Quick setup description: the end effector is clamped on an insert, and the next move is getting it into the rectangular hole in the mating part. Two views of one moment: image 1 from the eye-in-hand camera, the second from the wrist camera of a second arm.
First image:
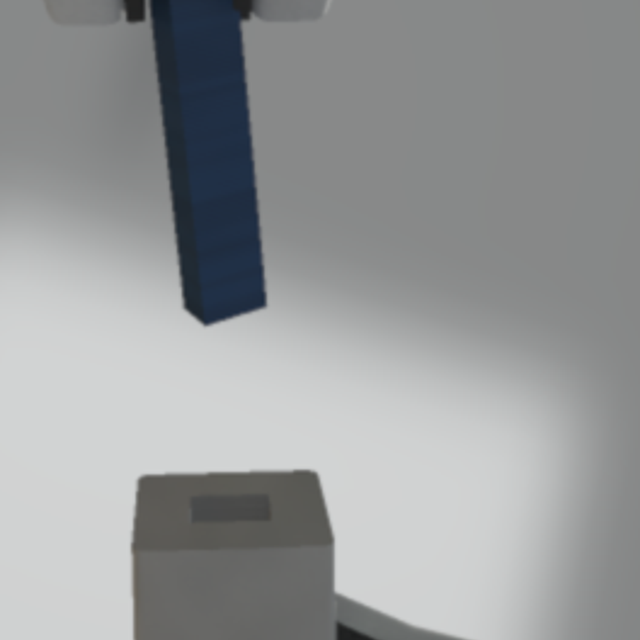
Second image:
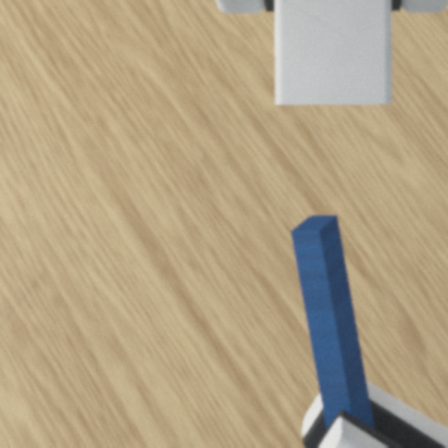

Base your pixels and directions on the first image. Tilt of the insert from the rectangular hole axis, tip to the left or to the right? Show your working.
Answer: Tip at (225, 307)
30 mm back along its center line: (200, 66)
If it were straight, that would be at (220, 57)
The difference has a component of 20.1 px to the left
At about 8.69 px/mm, that's 20.1 / 8.69 = 2.3 mm
Its tail end leans asin(2.3 / 30) = 4° that way, so its tip points to the right
Answer: right
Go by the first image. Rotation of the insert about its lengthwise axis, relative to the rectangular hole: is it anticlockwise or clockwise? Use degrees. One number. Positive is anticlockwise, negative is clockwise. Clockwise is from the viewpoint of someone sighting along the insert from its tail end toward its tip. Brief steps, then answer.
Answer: Across its tip, its midline runs from (194, 317) to (255, 298)
Matched to the rectangular hole, that would run from (190, 311) to (259, 304)
So it's rolled about 25° anticlockwise
Answer: 25
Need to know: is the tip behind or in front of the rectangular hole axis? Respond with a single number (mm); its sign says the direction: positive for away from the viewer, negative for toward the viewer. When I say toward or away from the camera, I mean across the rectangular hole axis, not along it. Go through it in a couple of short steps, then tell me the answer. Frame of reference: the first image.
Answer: The first image: tip at (225, 307), rectangular hole at (230, 507)
The second image: tip at (314, 222), rectangular hole at (333, 99)
Let g be the gap along the axis, d the offset away from the first image's camera, and s the offset to the right in the first image
s ≈ -0.2 mm
In the first image it looks 22.7 mm out along the axis: 0.91 g + 0.42 d = 22.7
In the second image it looks -3.8 mm across the axis (right is positive): -1.0 d + 0.03 s = -3.8
Solving: g = 23.2 mm, d = 3.8 mm
Answer: 3.8
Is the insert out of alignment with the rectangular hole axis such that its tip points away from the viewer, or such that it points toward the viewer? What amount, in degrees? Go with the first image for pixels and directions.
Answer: away, 10°
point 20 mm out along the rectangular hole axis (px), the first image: (227, 344)
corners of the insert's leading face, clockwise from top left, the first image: (183, 308), (244, 289), (267, 307), (205, 326)
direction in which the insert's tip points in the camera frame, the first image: [0.09, 0.96, 0.28]
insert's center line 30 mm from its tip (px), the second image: (341, 373)
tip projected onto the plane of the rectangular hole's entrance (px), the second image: (313, 99)
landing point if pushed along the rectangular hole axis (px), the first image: (228, 494)
